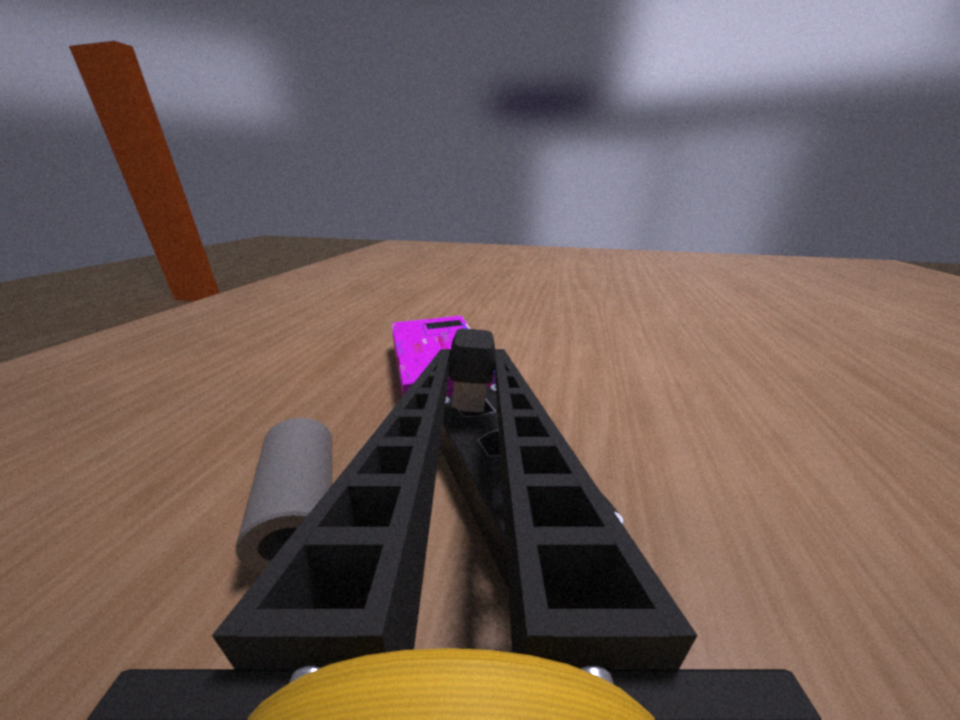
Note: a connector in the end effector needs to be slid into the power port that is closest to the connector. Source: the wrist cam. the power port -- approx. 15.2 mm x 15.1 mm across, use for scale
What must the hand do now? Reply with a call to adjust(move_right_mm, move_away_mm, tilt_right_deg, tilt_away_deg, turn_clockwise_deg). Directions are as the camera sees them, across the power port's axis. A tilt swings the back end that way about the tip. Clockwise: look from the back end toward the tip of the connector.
adjust(2.8, 3.8, -5, 6, -23)
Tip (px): x=468, y=401
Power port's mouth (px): x=474, y=406
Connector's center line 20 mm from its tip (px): x=471, y=366
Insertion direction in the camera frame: [0.00, 0.89, 0.46]
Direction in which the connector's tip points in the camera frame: [-0.09, 0.83, 0.55]
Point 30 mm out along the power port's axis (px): x=473, y=351

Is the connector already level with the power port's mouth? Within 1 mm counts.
No
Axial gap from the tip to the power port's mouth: 5.7 mm
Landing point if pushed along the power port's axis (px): x=468, y=411
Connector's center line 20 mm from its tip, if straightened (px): x=467, y=364
